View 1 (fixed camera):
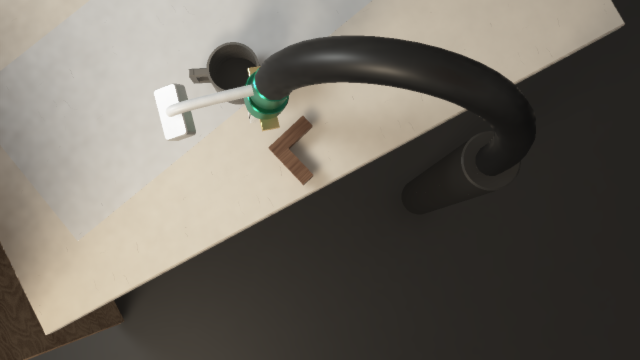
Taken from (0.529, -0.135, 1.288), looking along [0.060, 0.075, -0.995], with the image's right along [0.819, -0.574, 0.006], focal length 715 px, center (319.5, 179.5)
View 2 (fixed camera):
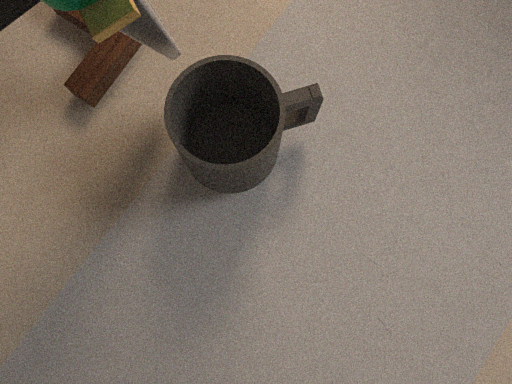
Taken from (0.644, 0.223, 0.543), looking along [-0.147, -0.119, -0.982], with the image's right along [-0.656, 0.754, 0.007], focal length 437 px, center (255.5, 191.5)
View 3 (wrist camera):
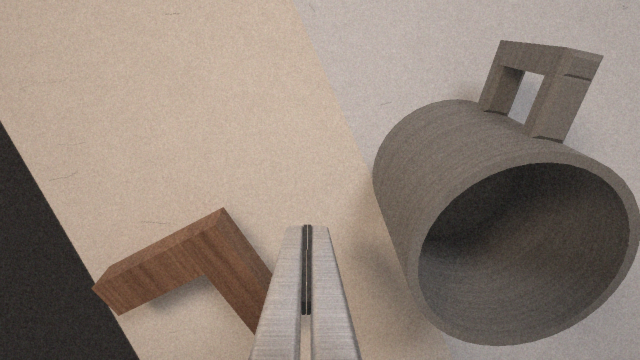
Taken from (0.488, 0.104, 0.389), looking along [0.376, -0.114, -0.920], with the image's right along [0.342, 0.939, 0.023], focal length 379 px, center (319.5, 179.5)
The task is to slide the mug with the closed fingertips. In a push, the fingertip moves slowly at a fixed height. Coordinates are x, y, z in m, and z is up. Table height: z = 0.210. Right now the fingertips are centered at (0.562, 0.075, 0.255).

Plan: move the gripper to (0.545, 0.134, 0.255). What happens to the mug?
It slides, and turns clockwise by about 25° (seen from above).

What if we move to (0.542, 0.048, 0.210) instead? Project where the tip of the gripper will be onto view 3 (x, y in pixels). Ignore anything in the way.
(243, 169)

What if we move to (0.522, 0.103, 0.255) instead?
(340, 116)

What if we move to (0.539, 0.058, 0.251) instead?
(248, 192)
